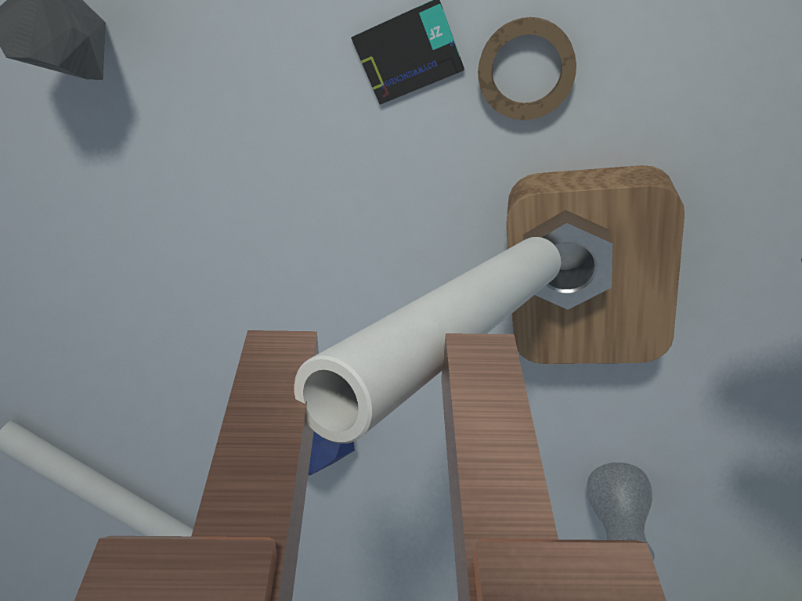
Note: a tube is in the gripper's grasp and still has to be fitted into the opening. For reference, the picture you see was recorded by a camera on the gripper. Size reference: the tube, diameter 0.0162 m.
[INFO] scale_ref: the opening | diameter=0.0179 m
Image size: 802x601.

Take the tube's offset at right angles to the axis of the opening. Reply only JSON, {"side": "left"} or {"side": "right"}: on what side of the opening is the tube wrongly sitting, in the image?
{"side": "left"}

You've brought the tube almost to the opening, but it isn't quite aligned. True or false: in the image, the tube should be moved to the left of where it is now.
False

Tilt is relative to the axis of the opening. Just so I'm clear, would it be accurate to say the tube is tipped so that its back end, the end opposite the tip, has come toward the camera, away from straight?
Yes

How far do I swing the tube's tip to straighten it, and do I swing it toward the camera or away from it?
17°, toward the camera

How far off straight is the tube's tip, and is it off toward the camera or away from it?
17°, away from the camera

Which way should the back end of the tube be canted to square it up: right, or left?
It should be canted right.

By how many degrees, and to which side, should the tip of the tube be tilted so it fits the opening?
16° to the left

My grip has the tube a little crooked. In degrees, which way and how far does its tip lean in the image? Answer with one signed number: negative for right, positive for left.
-16°

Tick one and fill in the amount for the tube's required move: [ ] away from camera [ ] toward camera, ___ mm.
Away from camera, 5.1 mm
